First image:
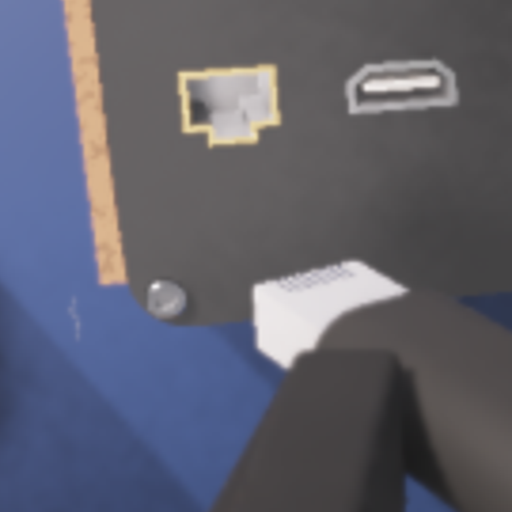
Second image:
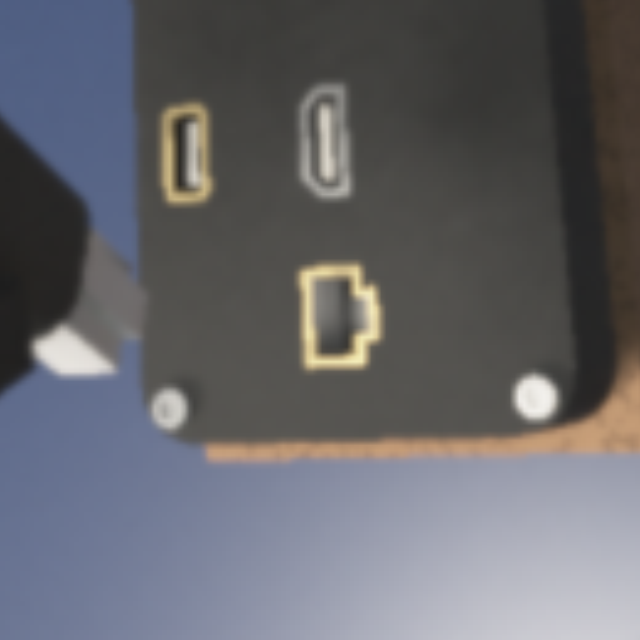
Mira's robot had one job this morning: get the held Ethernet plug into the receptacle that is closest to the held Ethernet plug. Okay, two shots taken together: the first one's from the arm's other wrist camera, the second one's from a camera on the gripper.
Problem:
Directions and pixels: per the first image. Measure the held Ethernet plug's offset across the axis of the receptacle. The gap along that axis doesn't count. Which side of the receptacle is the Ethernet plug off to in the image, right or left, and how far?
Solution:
Left, 1.5 mm
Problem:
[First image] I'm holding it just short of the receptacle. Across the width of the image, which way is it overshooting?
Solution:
To the left.
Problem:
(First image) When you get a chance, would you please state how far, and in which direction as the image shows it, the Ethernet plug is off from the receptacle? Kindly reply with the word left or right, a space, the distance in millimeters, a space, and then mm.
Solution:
left 1.5 mm
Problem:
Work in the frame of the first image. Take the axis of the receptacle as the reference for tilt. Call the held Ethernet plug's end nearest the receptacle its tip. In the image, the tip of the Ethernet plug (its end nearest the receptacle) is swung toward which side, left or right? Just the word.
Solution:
left
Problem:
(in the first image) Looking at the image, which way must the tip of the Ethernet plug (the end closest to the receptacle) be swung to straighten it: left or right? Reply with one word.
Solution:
right
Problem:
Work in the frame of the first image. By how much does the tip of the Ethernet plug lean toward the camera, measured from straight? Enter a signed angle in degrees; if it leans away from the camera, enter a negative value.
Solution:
8°
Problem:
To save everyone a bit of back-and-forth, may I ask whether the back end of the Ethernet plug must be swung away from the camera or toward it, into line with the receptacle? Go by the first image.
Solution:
Toward
